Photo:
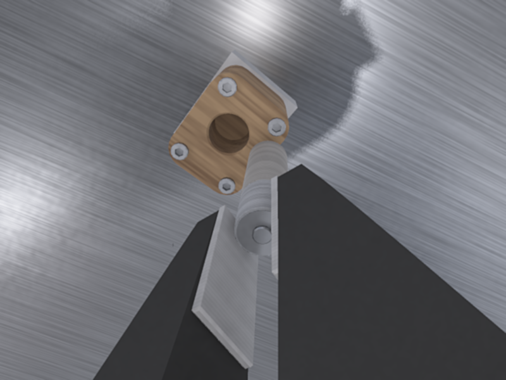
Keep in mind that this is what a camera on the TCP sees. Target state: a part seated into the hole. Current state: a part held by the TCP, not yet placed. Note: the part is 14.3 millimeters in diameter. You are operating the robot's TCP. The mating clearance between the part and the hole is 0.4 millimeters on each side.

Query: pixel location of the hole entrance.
[228, 134]

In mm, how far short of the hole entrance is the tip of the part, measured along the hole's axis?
1.4 mm

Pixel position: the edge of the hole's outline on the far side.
[225, 153]

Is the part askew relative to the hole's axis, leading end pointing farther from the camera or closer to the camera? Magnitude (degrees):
1 degree closer

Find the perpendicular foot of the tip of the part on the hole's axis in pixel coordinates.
[228, 135]

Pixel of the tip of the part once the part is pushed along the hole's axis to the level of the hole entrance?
[268, 157]

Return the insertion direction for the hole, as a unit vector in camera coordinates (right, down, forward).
[0.04, -0.43, 0.90]

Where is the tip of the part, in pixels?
[267, 158]

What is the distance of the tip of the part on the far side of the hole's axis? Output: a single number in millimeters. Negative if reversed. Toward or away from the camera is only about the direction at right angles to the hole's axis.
+6.1

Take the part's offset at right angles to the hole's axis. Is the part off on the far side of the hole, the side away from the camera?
Yes

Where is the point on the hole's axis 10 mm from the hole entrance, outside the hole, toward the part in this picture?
[225, 142]

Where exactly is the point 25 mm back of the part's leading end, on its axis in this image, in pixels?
[265, 188]
